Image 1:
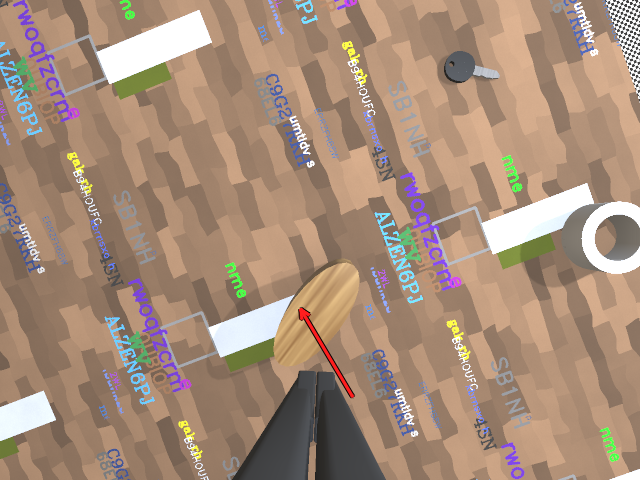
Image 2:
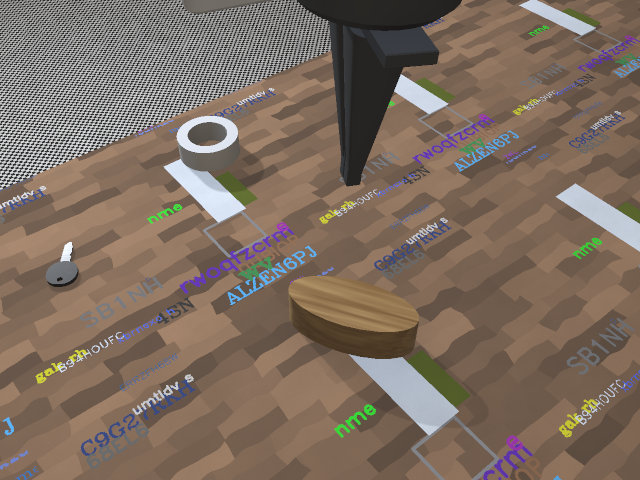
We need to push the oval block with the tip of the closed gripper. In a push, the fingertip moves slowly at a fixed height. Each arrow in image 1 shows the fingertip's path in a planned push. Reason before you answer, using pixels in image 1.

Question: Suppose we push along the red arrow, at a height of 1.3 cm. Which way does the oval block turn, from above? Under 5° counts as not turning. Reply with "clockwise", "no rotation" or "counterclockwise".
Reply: Center of mass: (316, 309)
Path: (352, 396) to (301, 309)
Looking along the push, its line passes 1.0 cm left of the center of mass.
Pushing on the left turns it clockwise.
Answer: clockwise
